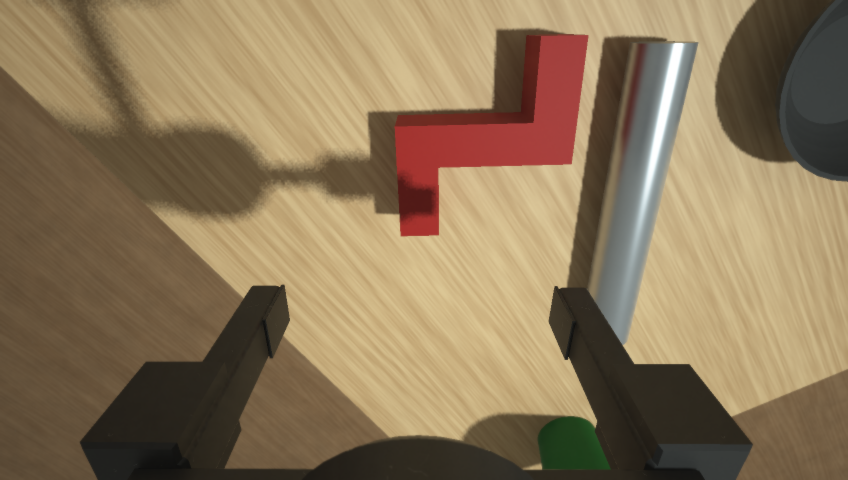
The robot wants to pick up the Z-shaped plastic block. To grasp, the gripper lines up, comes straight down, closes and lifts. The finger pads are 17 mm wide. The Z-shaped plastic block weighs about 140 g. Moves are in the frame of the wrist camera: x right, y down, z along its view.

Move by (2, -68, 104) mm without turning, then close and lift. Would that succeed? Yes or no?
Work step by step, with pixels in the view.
Open fingertips: (343, 170) and (506, 172)
Their height above the table: 12 mm
Way in: clear.
The fingers overlap it by 23 mm from their tips.
Width at the pads: 24 mm
Once gripped, the pads press on it head-on.
Weight: about 140 g
Center of mass: (481, 138), 44 mm horizontally from the middle of where it's gripped
The pads can hold that.
Answer: Yes
